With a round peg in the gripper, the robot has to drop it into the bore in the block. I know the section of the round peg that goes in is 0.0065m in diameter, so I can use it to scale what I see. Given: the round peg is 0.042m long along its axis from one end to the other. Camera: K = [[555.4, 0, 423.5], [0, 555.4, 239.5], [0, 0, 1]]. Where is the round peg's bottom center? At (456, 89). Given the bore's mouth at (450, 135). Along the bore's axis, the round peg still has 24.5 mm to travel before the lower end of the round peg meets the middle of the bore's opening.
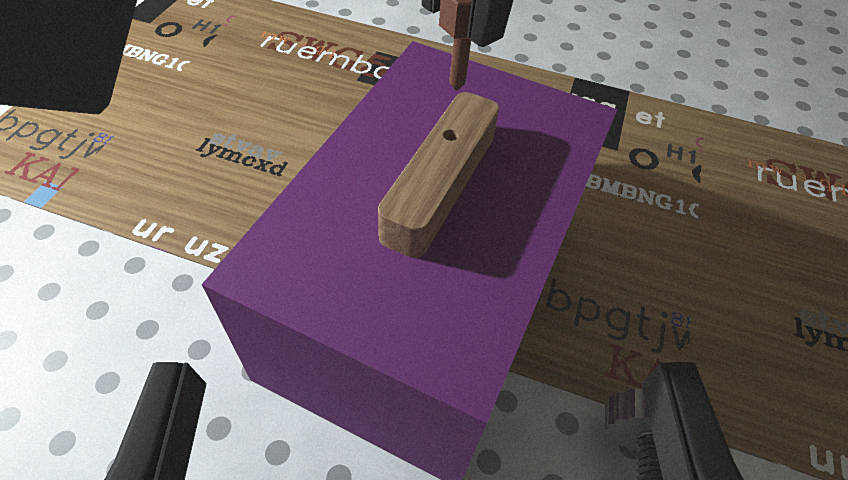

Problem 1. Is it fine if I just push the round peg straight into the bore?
Yes. It's lined up and straight, so guide it straight in.
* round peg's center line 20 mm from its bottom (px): (461, 45)
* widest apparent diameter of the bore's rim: 16 px
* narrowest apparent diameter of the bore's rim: 11 px
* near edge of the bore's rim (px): (449, 140)
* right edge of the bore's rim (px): (458, 136)
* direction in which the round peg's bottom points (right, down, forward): [-0.05, 0.59, 0.80]
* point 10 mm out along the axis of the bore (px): (452, 117)
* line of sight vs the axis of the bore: 47°
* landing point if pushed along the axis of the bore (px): (451, 134)
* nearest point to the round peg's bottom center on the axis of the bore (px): (456, 89)
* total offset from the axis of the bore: 0.2 mm
